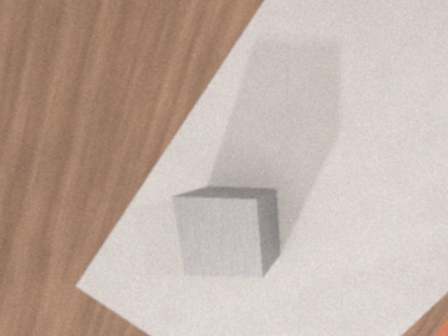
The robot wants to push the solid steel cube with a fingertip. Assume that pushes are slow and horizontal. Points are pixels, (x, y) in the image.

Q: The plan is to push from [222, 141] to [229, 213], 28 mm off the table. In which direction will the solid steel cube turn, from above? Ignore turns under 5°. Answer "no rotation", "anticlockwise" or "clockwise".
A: no rotation
